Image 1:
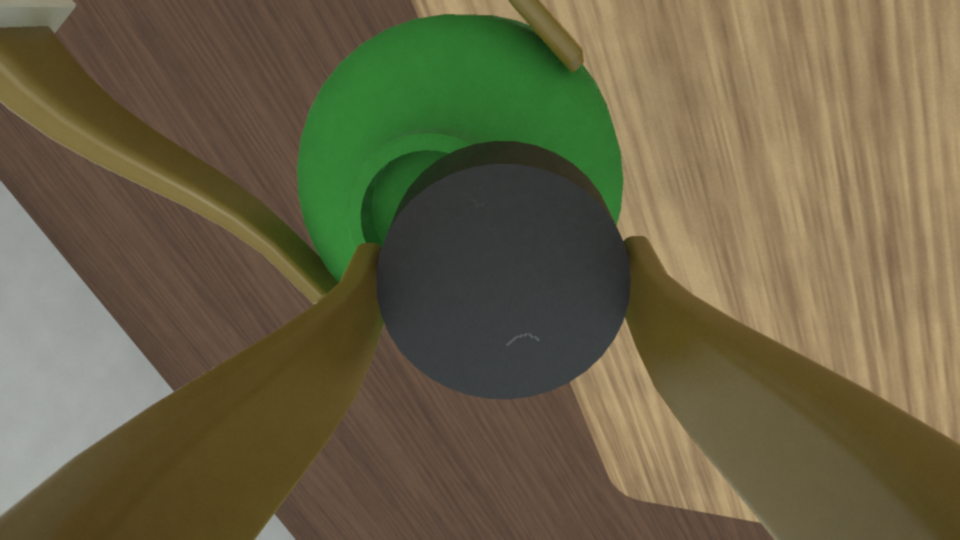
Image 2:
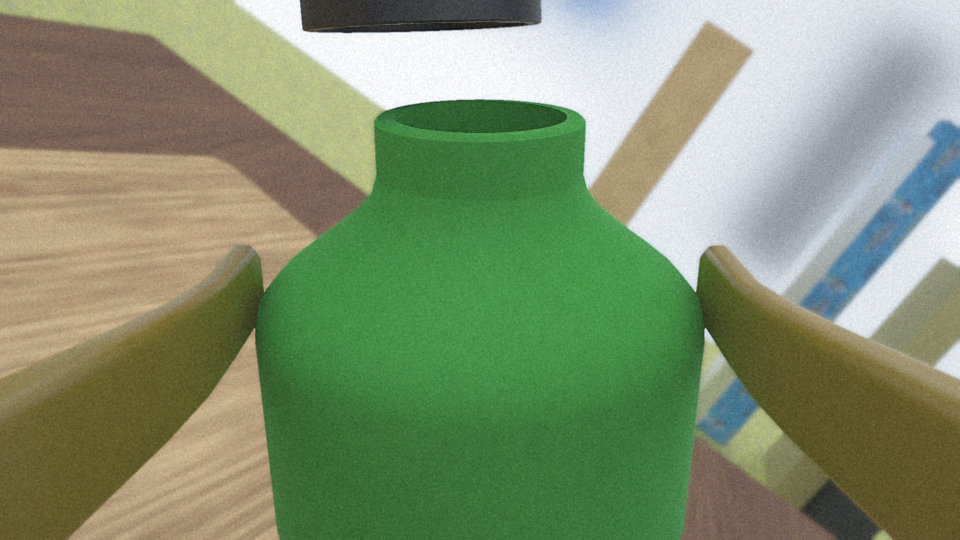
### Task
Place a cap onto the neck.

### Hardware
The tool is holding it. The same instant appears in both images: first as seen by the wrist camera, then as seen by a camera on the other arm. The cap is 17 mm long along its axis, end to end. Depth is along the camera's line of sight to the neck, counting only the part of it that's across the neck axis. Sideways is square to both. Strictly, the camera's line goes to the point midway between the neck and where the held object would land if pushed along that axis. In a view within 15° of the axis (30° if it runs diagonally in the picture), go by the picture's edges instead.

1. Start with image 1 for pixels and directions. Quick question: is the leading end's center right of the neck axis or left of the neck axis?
right
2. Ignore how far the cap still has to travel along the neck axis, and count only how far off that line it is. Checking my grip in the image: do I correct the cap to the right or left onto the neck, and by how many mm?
Left, 14.2 mm
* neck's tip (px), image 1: [430, 222]
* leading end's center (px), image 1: [502, 252]
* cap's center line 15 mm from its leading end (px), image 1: [502, 284]
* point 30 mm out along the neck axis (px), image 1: [396, 269]
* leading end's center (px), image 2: [423, 28]
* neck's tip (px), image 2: [479, 115]
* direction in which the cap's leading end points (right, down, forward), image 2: [0.03, 0.97, 0.26]
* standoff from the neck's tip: 12.4 mm
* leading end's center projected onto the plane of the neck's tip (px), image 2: [424, 103]
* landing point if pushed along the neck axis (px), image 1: [508, 233]
